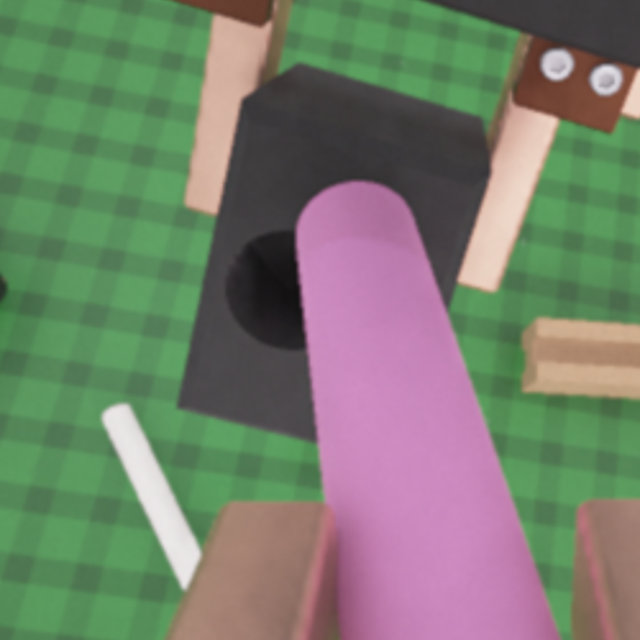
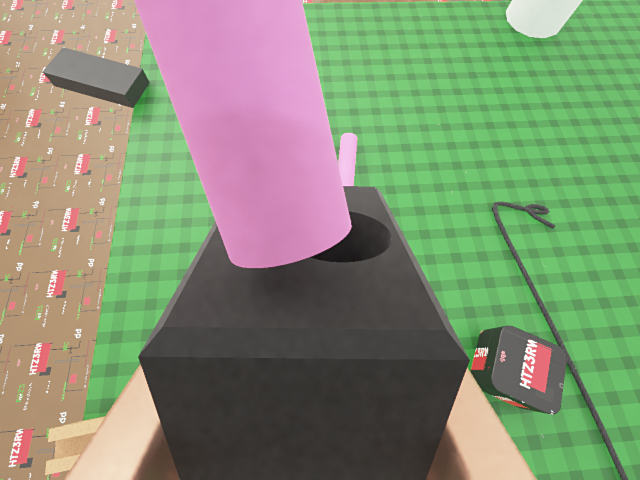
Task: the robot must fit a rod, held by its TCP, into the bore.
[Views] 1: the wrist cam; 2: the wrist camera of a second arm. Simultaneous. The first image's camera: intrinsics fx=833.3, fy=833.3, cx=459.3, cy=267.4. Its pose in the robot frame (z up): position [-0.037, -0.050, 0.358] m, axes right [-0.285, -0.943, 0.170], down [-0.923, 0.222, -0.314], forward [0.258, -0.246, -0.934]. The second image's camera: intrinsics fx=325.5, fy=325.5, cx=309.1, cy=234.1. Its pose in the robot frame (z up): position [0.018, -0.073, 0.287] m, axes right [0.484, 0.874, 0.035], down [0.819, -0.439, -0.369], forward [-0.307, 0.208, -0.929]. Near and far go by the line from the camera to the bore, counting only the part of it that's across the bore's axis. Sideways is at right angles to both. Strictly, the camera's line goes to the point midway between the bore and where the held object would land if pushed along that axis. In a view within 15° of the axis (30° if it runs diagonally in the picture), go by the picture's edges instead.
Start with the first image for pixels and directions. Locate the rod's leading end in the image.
x=356, y=234

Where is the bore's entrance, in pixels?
x=289, y=292

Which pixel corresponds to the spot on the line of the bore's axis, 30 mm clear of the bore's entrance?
x=244, y=382

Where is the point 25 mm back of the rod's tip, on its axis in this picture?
x=380, y=339

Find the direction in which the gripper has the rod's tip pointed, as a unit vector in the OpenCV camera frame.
[-0.22, -0.53, 0.82]

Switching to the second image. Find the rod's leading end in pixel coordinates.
x=290, y=237

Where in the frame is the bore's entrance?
x=336, y=232

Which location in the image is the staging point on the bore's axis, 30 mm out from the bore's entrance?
x=348, y=46

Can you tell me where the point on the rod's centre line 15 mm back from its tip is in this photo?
x=257, y=125

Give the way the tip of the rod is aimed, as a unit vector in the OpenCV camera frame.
[0.25, 0.91, 0.33]

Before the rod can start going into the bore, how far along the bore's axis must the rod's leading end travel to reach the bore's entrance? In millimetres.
7 mm

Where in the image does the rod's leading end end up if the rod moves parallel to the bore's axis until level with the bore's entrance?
x=290, y=278

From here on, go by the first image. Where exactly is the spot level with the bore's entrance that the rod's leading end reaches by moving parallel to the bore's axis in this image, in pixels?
x=361, y=221

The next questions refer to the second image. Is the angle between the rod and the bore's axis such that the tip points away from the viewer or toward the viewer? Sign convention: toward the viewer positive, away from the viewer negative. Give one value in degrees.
+8

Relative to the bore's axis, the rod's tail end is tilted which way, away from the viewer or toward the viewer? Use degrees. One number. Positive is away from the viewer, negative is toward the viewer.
+8

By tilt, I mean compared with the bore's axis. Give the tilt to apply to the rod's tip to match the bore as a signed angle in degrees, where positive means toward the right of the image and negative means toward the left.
-16°

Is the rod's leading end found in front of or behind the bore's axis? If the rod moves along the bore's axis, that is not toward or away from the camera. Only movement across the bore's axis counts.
In front

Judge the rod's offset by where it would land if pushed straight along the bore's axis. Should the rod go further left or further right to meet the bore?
right

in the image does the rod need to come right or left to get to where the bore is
right

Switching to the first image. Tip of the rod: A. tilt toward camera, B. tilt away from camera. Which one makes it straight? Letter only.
B

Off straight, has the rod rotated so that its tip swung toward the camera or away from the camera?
Toward the camera

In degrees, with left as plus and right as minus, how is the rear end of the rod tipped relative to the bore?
-16°

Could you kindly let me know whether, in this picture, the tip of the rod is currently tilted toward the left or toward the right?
The tip is tilted toward the left.
